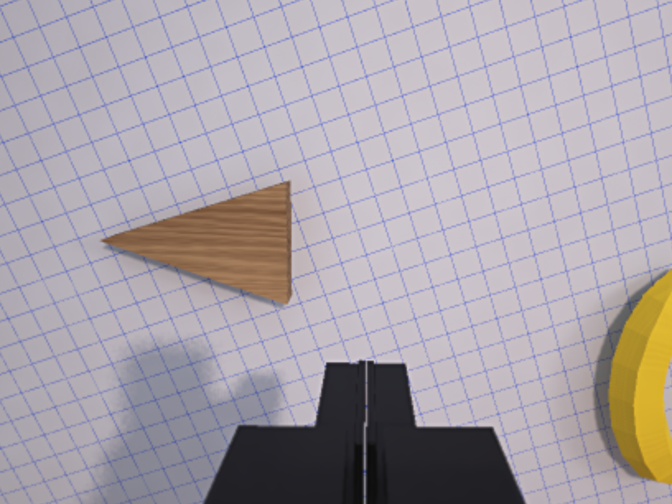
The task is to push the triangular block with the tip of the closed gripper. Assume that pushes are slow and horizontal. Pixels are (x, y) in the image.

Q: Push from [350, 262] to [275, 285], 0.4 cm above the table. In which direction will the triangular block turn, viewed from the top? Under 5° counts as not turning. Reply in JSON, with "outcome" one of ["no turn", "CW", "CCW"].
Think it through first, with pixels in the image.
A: In the image, it goes mostly left.
The center of mass is at [228, 240].
The push's line passes below the center of mass.
Pushing left, below the center of mass, turns it clockwise.
Answer: {"outcome": "CW"}
